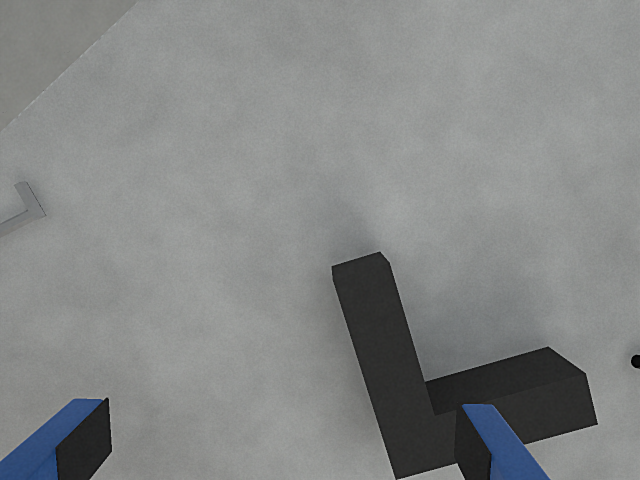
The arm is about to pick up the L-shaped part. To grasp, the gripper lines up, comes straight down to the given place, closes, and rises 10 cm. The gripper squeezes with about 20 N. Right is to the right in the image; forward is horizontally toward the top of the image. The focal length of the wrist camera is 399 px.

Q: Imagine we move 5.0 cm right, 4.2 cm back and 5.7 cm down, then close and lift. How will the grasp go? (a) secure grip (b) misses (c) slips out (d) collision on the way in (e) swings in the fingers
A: b

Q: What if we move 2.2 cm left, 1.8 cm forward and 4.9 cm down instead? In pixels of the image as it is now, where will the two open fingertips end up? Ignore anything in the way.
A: (117, 302) and (354, 305)

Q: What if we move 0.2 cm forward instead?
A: (110, 417) and (455, 422)

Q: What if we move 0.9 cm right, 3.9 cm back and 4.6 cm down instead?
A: (202, 447) and (433, 450)

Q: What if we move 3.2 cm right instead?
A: (233, 425) and (579, 430)

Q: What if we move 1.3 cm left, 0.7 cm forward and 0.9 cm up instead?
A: (33, 418) and (413, 423)

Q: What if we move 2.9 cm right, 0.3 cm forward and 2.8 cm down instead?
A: (243, 364) and (517, 368)
